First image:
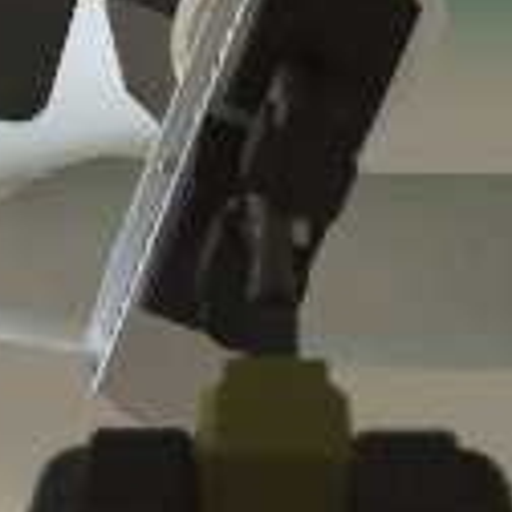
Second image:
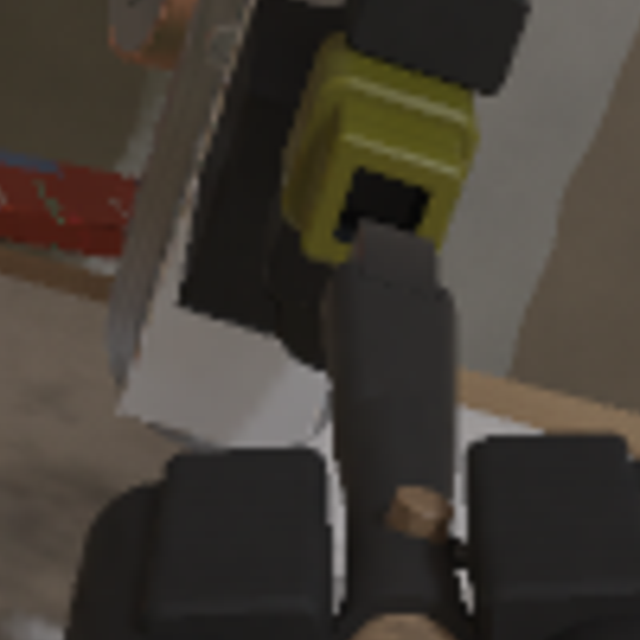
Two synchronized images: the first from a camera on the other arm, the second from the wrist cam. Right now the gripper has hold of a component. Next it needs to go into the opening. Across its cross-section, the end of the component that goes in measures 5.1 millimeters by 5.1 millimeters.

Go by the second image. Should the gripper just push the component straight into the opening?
Yes. It's lined up and straight, so slide it straight in.

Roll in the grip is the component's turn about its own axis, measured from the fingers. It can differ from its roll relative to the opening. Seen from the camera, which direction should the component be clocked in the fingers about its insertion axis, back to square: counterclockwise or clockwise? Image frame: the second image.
counterclockwise
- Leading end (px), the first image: (271, 362)
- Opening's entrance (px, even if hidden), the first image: (274, 405)
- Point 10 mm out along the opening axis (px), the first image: (274, 366)
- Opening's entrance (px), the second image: (381, 214)
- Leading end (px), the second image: (386, 263)
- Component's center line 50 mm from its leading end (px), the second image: (402, 594)
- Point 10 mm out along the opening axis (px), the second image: (384, 260)
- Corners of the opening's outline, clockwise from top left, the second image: (356, 165), (433, 190), (406, 263), (330, 239)
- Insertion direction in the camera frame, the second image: [0.01, -0.39, 0.92]
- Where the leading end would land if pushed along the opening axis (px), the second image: (383, 211)
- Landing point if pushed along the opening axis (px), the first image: (271, 405)
